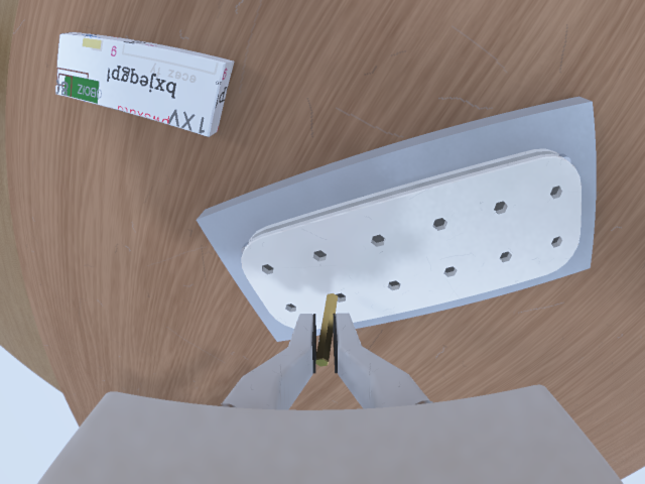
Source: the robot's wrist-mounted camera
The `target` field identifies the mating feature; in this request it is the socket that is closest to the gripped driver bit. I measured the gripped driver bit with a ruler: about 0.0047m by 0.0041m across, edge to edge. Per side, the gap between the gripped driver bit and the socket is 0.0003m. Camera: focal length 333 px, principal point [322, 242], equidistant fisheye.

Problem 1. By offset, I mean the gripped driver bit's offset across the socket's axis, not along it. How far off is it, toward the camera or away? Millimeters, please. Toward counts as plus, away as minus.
+6.7 mm
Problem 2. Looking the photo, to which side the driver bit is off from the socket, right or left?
Left
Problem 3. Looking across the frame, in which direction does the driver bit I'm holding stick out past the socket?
To the left.
